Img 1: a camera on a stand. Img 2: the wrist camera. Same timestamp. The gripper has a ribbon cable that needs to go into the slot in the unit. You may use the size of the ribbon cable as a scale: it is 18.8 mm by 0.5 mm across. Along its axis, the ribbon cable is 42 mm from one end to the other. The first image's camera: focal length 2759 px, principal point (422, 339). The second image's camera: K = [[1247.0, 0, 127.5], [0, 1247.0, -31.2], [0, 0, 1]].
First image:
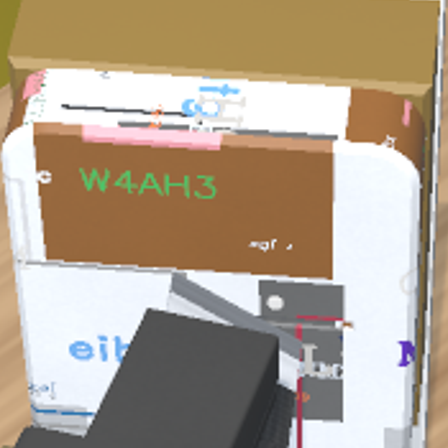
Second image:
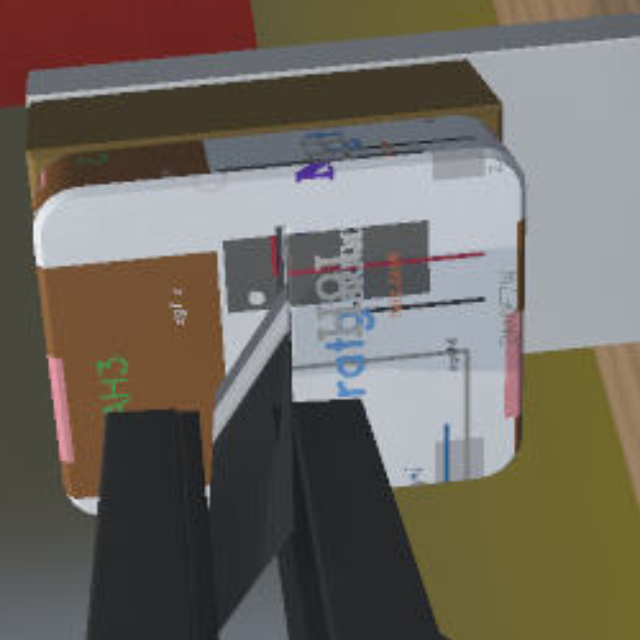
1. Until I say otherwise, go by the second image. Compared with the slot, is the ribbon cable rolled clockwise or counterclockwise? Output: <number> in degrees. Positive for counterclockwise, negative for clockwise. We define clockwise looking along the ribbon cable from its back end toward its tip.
-32

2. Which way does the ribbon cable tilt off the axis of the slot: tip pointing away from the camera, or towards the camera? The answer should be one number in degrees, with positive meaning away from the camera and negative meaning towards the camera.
3

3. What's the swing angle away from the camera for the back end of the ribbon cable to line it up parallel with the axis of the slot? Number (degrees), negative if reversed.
3

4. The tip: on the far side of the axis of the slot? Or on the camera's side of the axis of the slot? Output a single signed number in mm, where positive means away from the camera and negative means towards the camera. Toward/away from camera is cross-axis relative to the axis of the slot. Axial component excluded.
4

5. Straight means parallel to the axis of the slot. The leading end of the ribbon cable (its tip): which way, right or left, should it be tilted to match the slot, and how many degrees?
Left, 9°

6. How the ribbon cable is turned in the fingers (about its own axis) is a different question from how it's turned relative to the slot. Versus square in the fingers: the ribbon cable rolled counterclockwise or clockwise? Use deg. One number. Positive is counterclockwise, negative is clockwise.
-30

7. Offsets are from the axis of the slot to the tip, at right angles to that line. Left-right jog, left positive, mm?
-6 mm

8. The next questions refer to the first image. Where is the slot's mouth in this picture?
(275, 321)

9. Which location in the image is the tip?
(238, 308)

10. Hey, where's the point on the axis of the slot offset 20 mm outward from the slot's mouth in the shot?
(258, 440)

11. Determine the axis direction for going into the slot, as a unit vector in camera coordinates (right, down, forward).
[0.07, -0.73, 0.68]

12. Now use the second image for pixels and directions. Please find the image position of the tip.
(252, 338)

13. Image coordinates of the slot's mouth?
(285, 293)

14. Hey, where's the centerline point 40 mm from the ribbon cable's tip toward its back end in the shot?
(246, 579)

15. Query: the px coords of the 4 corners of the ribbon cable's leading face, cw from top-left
(285, 284), (289, 286), (220, 391), (216, 389)

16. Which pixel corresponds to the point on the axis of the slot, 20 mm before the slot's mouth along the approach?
(314, 392)

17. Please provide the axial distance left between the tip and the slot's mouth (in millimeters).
3 mm

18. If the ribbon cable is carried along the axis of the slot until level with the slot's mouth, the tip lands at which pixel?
(249, 326)

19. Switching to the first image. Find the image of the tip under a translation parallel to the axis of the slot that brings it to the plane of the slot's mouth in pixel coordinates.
(240, 292)
